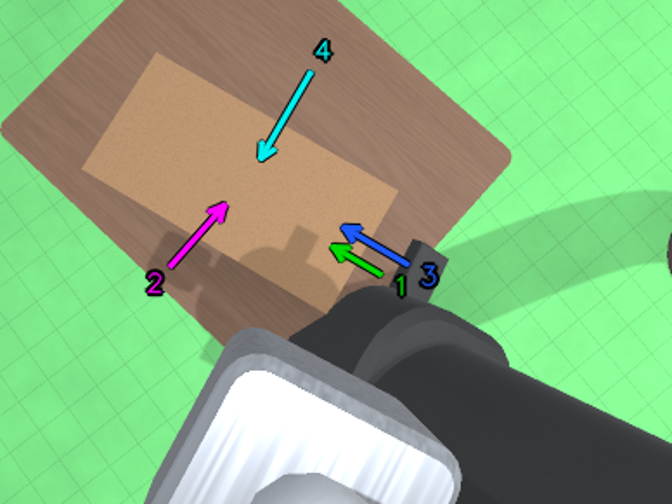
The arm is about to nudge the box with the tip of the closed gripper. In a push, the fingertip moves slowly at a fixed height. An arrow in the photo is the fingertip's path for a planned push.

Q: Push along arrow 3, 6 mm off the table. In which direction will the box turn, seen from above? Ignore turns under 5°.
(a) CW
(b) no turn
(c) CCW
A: b
